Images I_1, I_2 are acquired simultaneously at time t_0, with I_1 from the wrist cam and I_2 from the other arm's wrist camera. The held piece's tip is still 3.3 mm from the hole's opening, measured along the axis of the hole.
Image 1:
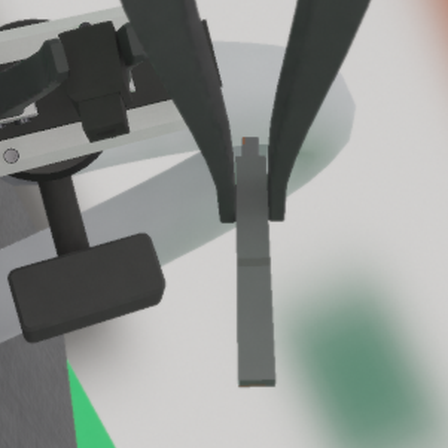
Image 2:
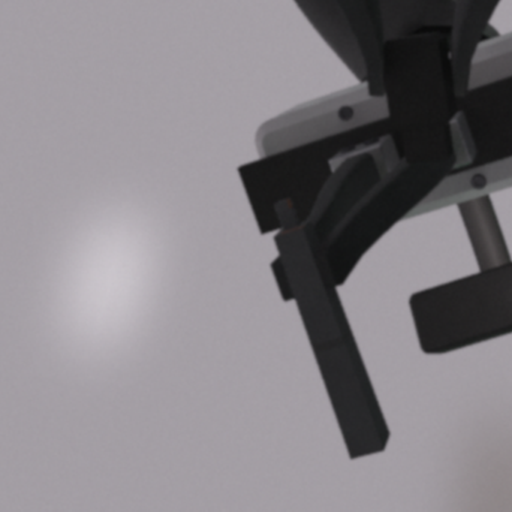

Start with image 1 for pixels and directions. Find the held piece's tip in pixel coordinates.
(250, 137)
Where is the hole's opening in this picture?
(107, 132)
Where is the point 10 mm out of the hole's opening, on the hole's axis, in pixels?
(115, 176)
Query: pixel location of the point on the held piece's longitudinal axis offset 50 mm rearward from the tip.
(256, 380)
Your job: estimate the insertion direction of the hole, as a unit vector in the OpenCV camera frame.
[-0.22, -0.88, 0.43]
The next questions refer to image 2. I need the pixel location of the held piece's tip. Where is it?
(282, 200)
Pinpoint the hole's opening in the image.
(430, 158)
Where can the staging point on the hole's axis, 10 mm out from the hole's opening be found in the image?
(437, 208)
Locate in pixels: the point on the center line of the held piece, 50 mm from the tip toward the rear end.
(369, 443)
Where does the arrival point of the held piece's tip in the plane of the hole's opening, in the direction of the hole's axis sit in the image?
(279, 184)
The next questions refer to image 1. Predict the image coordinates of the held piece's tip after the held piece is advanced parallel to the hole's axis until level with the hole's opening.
(246, 124)
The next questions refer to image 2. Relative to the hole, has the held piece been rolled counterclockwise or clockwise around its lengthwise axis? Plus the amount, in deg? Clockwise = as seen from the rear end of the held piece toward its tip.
Can't tell exactly from this view: probably between 26° clockwise and 10° counterclockwise. I'd look again from closer, or from another side.
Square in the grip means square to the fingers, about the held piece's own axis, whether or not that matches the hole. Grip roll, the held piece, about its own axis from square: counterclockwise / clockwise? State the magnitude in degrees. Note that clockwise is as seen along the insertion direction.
Can't tell exactly from this view: somewhere between 11° clockwise and 26° counterclockwise. I'd look again from closer, or from another side.
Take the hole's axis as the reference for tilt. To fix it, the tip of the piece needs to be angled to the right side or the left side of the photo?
It needs to be angled to the right side.
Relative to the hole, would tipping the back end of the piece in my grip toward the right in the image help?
No
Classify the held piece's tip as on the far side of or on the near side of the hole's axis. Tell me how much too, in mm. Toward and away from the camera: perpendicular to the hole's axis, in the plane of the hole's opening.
near side, 1 mm
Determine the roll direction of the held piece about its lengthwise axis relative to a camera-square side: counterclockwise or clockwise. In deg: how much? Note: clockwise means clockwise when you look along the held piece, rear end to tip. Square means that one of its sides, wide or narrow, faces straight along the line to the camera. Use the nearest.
Can't tell exactly from this view: somewhere between 6° counterclockwise and 43° counterclockwise. I'd look again from closer, or from another side.
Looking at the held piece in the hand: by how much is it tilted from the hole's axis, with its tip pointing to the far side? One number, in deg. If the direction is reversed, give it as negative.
4
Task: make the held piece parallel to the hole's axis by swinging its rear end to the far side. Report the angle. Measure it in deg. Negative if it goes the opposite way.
4
